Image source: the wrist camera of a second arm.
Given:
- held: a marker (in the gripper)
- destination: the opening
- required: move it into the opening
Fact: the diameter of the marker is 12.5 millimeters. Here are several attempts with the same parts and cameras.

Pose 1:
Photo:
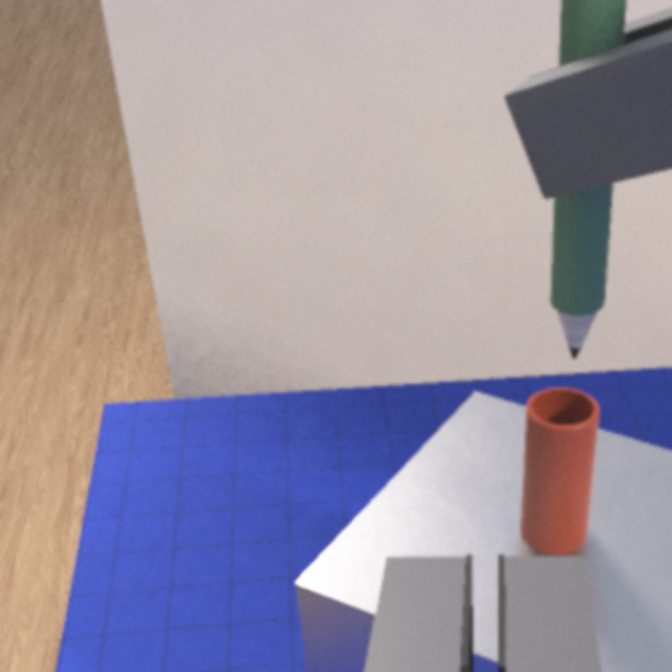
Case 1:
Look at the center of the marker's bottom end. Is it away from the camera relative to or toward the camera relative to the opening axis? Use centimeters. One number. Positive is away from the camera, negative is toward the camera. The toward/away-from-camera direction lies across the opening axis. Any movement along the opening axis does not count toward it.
0.51
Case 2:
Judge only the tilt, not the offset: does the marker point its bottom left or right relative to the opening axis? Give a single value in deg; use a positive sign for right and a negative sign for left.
1
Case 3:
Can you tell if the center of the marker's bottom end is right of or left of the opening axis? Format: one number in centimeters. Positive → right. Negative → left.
0.18
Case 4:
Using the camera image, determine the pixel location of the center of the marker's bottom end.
(574, 357)
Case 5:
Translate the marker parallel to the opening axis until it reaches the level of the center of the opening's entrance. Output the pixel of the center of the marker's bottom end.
(571, 395)

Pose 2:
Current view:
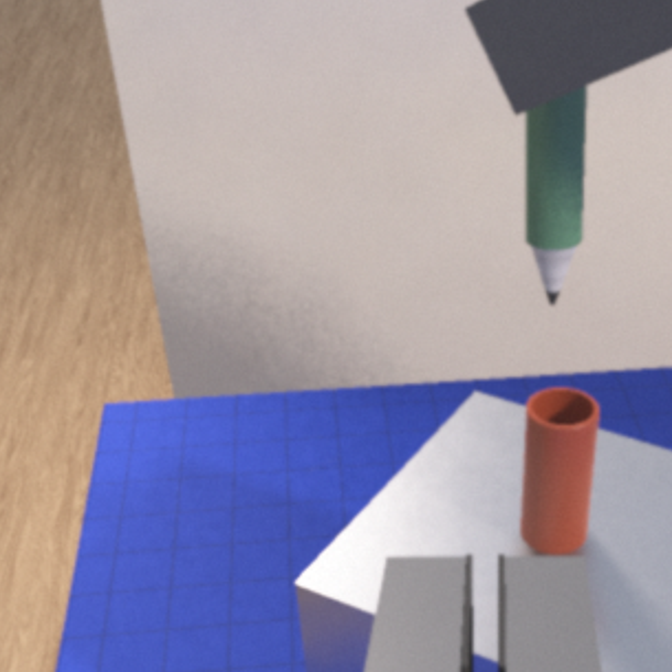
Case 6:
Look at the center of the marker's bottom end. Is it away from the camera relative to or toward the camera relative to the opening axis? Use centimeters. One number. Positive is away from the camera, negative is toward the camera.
0.19
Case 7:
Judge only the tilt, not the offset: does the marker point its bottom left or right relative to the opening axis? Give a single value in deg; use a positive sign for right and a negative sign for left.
2
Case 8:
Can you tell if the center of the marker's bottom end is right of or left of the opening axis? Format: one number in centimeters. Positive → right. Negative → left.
-0.40
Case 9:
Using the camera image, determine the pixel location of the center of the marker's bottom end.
(552, 304)
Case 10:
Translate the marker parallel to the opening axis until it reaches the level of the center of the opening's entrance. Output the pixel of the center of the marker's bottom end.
(546, 401)

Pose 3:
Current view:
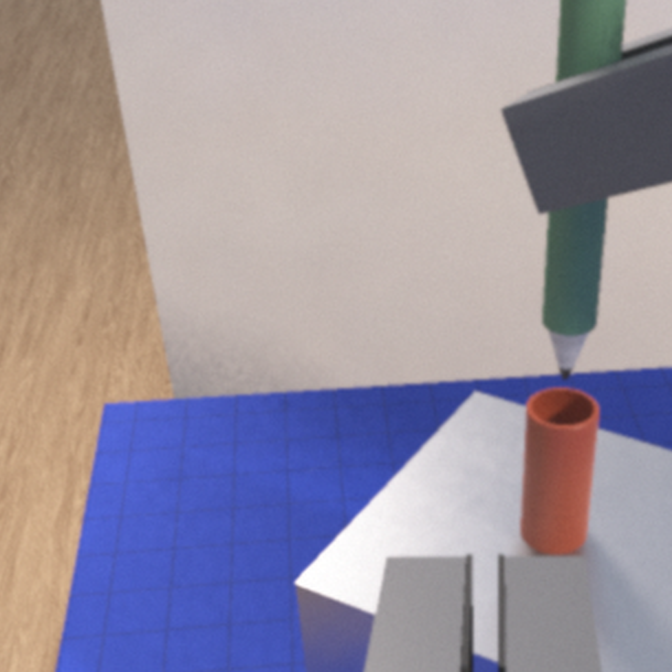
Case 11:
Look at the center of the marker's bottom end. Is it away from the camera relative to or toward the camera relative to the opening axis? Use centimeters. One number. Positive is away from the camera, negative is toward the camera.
0.00
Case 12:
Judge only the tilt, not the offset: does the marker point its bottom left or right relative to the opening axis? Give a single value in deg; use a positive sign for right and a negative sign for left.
0
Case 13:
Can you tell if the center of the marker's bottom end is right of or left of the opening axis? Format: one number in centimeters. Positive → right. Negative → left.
0.00
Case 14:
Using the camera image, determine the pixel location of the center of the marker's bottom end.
(565, 379)
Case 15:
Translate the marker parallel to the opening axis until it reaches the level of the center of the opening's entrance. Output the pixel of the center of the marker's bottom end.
(562, 407)

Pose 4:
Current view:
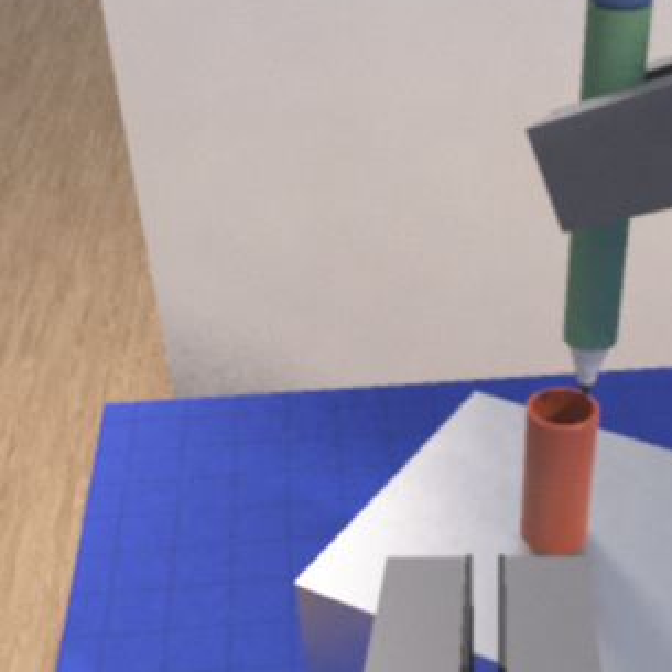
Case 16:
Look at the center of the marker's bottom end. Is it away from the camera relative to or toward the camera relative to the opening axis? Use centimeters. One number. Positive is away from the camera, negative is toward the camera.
-0.05
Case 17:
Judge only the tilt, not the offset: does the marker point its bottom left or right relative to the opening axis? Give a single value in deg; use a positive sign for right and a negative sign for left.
0
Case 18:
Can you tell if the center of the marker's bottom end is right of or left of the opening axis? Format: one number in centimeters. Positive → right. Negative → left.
0.49
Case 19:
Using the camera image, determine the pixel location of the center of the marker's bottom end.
(584, 393)
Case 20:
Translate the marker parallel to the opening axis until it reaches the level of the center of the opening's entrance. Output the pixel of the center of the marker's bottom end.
(583, 410)

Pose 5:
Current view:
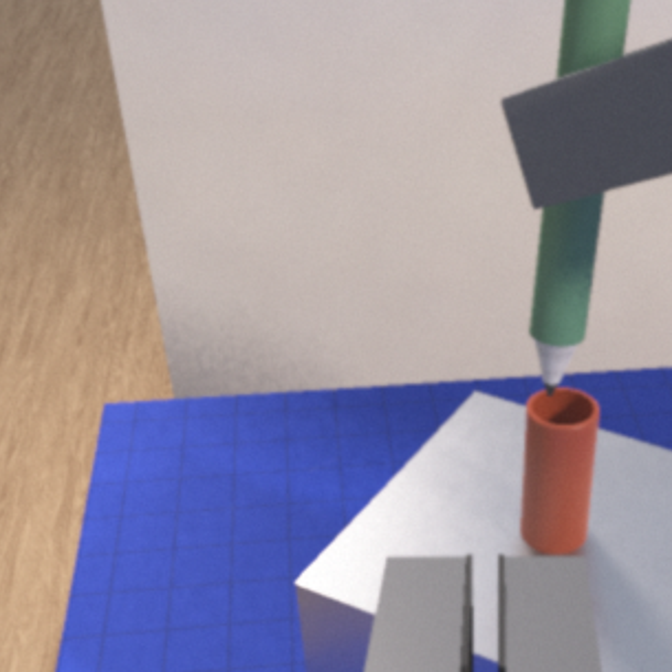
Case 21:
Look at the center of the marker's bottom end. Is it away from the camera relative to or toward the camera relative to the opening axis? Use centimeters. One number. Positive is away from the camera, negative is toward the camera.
-0.86
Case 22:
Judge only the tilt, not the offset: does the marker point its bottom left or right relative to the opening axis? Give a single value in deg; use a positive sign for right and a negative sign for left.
-3
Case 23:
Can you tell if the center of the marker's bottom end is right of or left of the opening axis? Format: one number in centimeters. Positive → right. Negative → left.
-0.33
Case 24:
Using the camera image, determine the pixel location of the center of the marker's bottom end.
(549, 395)
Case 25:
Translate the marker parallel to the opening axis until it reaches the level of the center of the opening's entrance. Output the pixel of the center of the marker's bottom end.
(547, 427)

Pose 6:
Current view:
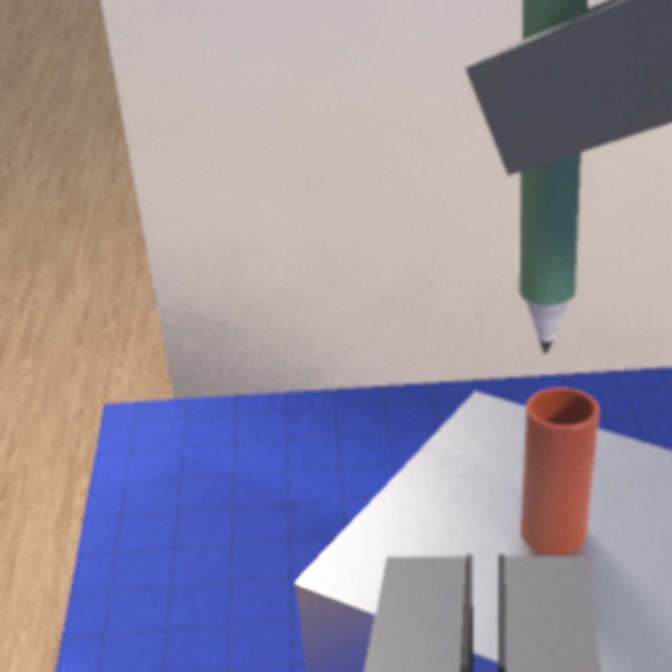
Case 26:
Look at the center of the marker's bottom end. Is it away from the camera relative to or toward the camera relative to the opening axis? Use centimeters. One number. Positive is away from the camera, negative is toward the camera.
-0.08
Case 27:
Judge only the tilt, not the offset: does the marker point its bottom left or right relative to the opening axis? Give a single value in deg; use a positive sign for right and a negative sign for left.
2
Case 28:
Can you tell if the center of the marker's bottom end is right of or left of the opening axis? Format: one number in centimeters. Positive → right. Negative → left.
-0.49
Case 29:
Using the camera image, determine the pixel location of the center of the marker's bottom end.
(545, 352)
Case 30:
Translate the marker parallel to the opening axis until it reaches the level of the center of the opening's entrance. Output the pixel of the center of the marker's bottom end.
(542, 407)

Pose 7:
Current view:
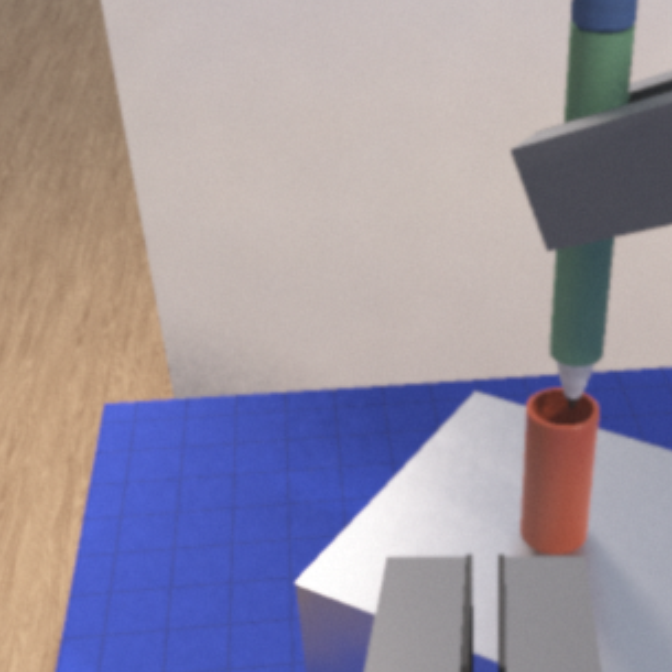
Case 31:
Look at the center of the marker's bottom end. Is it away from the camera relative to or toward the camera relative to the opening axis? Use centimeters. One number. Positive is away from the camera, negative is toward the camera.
-0.01
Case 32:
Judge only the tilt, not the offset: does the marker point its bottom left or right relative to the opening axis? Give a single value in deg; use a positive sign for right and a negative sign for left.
0
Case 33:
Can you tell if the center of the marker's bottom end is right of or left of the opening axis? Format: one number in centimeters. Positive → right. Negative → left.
0.21
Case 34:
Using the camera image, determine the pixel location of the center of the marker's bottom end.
(571, 407)
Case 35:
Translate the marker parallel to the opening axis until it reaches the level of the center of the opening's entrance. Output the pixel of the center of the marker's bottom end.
(571, 408)

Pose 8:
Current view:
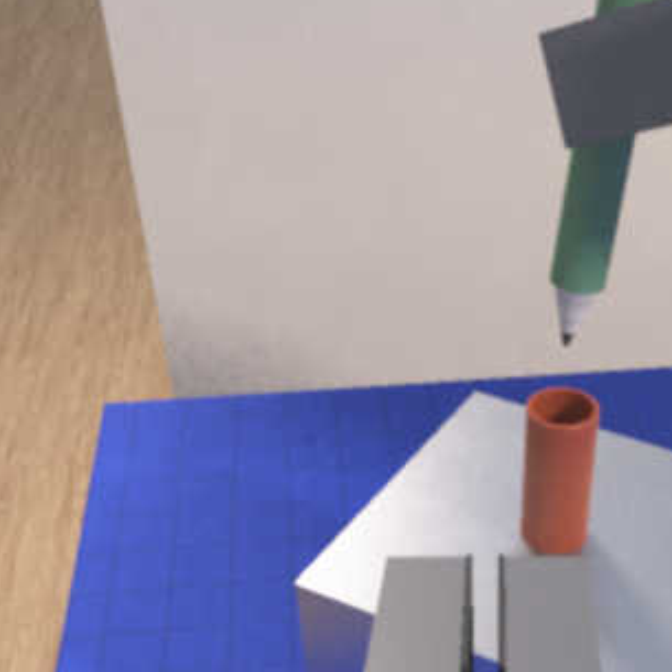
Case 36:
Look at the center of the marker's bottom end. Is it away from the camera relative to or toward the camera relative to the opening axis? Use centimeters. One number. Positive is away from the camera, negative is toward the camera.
-0.30
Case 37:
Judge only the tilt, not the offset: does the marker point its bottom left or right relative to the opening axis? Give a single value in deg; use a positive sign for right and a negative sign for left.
-6
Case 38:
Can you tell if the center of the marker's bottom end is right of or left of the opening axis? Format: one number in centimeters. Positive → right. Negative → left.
-0.05
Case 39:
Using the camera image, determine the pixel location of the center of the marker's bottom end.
(565, 345)
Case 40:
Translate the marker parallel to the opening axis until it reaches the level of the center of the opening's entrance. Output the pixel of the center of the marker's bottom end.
(560, 414)
